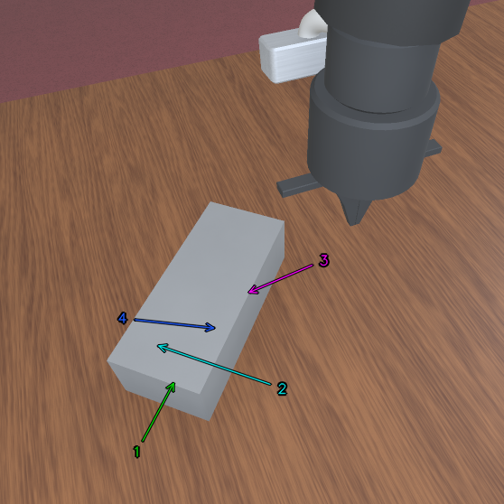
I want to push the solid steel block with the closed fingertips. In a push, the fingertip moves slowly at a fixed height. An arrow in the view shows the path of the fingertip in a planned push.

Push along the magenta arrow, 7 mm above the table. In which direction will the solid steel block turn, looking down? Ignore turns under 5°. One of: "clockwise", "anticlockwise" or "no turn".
anticlockwise
